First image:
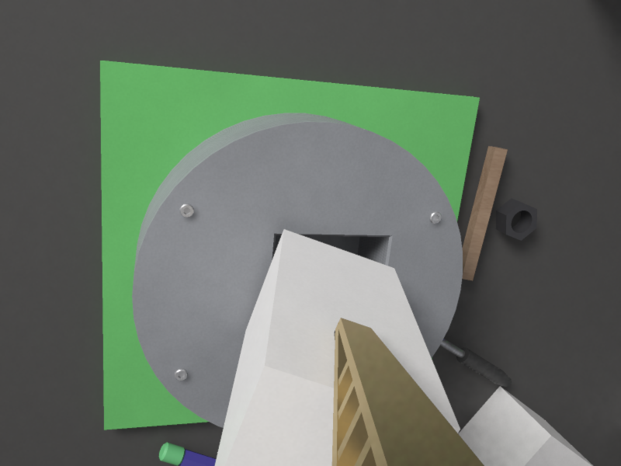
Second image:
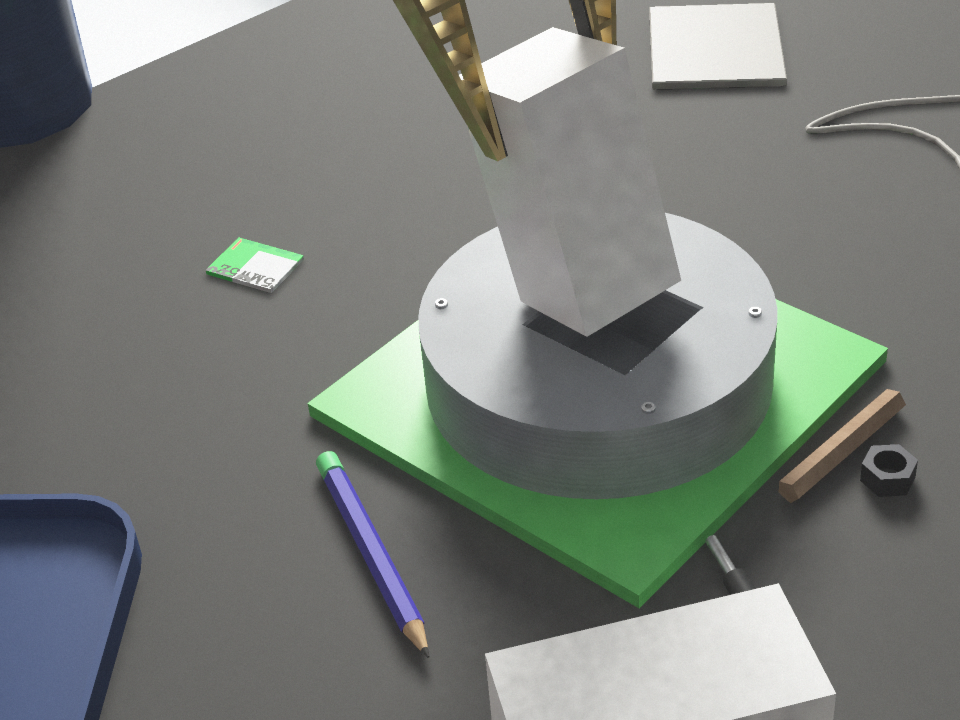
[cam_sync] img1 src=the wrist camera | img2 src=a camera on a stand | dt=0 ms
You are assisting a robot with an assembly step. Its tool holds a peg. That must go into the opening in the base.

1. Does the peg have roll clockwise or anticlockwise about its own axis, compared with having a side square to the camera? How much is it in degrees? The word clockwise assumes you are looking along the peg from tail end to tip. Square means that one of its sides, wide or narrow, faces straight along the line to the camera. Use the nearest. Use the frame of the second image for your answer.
29 degrees anticlockwise
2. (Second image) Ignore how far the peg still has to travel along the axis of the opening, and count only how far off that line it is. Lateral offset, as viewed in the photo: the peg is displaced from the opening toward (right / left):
Left
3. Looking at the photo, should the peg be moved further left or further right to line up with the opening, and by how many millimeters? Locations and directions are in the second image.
Further right, 4 mm
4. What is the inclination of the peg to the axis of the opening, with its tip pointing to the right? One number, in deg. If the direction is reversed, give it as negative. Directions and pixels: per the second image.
12
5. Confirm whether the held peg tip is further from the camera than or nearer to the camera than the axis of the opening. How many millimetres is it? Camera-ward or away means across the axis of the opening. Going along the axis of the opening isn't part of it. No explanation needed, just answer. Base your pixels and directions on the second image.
4 mm further
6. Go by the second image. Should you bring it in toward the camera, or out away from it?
In toward the camera
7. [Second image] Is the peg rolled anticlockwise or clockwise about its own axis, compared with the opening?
clockwise
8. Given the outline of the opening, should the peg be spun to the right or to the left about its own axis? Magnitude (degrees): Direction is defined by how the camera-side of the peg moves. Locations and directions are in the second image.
15 degrees right
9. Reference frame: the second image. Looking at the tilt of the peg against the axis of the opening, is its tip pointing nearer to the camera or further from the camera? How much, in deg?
8 degrees nearer
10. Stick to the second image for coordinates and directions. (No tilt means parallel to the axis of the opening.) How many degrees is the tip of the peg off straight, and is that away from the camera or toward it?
8°, toward the camera
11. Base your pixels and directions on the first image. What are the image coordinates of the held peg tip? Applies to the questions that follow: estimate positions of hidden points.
(318, 299)
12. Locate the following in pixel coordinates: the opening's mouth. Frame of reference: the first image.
(328, 292)
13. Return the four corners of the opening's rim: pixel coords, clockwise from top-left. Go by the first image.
(276, 235), (390, 237), (374, 342), (267, 346)
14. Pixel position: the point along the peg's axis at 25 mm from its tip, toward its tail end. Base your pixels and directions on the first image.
(320, 333)
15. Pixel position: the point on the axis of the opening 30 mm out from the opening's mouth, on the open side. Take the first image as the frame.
(355, 329)
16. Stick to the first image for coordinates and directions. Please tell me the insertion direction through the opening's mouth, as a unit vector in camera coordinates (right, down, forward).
[-0.26, -0.30, 0.92]
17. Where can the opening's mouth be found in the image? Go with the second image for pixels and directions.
(613, 316)
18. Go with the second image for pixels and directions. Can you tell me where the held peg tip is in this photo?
(599, 291)
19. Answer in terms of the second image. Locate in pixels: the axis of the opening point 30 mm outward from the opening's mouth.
(611, 246)
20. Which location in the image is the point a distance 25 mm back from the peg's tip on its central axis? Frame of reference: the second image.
(582, 228)
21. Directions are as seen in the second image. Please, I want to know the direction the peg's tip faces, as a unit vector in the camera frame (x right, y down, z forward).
[0.27, 0.82, 0.50]
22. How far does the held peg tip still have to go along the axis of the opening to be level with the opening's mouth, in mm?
8 mm
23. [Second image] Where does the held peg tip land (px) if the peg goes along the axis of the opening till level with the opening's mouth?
(600, 308)
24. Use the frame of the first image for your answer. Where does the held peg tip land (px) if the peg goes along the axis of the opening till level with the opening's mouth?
(312, 291)
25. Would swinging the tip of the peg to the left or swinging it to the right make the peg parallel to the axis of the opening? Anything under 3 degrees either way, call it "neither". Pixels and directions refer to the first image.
left
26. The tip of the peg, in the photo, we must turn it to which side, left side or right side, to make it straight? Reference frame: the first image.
left
